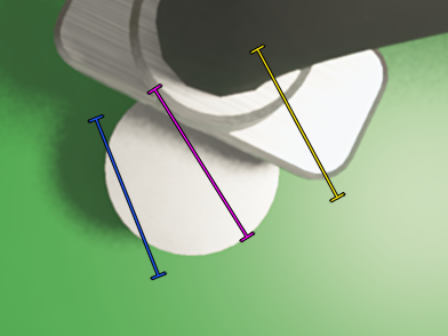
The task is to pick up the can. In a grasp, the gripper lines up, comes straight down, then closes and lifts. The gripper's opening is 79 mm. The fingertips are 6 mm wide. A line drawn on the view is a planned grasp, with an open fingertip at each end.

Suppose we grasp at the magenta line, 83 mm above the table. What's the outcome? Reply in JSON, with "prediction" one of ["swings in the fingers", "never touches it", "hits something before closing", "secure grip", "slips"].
{"prediction": "secure grip"}
